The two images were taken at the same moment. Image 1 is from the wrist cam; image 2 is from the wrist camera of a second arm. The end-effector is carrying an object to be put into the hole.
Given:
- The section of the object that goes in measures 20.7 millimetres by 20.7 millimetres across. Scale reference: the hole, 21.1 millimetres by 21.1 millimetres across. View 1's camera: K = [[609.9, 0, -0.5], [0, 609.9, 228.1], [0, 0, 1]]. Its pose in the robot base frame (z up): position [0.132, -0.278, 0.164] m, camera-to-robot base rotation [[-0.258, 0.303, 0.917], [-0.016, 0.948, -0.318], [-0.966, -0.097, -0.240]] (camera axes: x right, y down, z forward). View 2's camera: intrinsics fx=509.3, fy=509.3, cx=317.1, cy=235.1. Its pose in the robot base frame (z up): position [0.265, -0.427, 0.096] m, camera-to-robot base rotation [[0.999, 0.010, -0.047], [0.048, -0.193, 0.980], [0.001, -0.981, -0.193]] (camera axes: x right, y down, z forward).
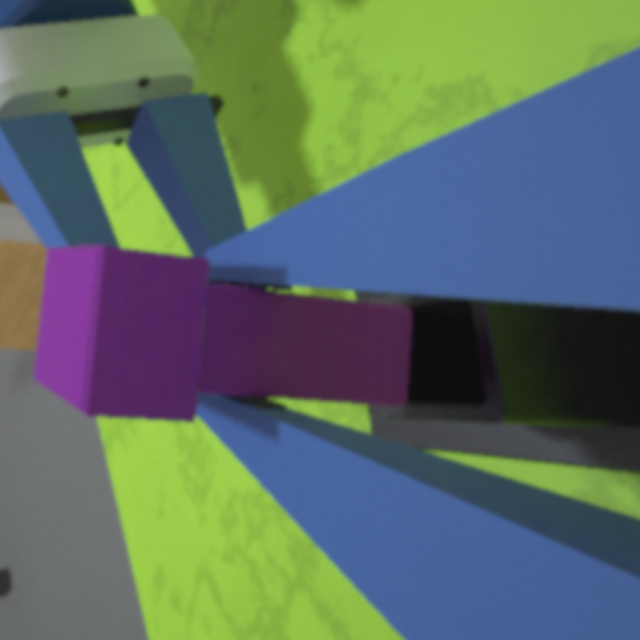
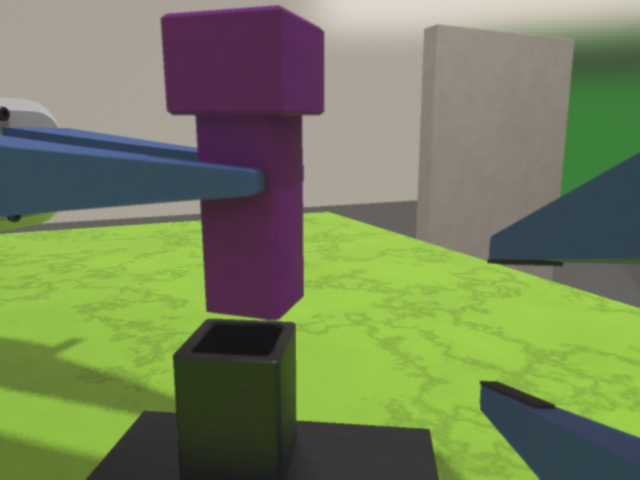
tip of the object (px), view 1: (367, 350)
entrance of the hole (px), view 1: (427, 352)
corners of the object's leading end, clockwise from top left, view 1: (334, 299), (412, 306), (405, 409), (327, 387)
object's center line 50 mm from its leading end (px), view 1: (161, 330)
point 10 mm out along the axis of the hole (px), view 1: (389, 350)
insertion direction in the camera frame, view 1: [0.97, 0.10, 0.24]
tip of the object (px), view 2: (256, 302)
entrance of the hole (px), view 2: (238, 337)
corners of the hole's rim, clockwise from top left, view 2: (213, 322), (283, 325), (268, 355), (188, 351)
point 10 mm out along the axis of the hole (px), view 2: (237, 302)
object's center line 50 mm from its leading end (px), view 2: (251, 112)
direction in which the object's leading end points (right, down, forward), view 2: [0.00, 0.97, 0.22]
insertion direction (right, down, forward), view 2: [0.00, 0.98, 0.19]
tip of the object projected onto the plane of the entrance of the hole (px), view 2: (257, 338)
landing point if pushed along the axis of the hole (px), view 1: (405, 352)
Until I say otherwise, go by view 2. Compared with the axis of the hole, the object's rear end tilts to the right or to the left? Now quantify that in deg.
0 degrees
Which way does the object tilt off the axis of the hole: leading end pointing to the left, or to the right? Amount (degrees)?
0 degrees
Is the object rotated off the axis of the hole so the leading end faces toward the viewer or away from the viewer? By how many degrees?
away, 2 degrees
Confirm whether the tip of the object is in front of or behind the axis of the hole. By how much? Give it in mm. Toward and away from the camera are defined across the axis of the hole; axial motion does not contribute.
in front, 2 mm
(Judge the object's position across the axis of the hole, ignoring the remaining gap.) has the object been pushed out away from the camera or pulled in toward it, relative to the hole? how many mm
pulled in toward the camera, 2 mm
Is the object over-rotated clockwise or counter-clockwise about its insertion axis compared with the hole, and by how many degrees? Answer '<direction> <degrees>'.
clockwise 12
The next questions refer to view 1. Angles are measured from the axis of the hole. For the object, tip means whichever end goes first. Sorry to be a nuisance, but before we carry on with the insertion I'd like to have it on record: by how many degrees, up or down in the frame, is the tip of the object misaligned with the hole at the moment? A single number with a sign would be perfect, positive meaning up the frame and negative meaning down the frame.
-2°
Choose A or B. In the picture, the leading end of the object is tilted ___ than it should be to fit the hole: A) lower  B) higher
A
